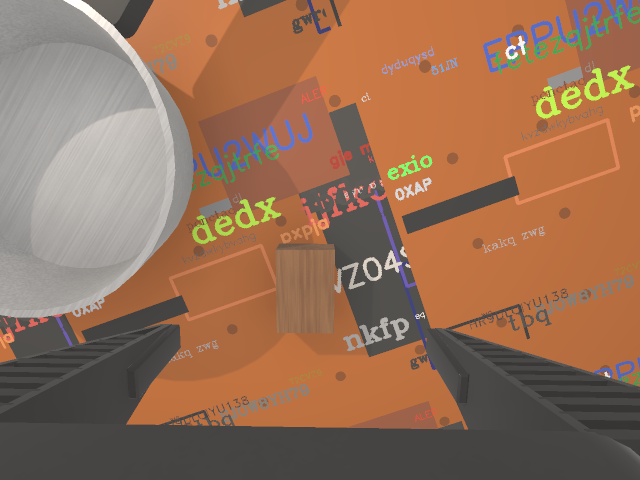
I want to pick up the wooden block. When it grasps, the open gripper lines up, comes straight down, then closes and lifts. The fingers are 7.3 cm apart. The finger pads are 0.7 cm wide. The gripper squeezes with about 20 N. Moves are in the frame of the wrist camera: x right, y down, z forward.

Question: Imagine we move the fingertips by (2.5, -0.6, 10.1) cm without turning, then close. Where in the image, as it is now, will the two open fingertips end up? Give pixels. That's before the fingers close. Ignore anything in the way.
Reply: (291, 279) and (419, 280)

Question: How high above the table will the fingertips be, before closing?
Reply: 0.6 cm

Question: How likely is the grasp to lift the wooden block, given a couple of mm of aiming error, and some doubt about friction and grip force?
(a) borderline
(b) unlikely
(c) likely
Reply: b
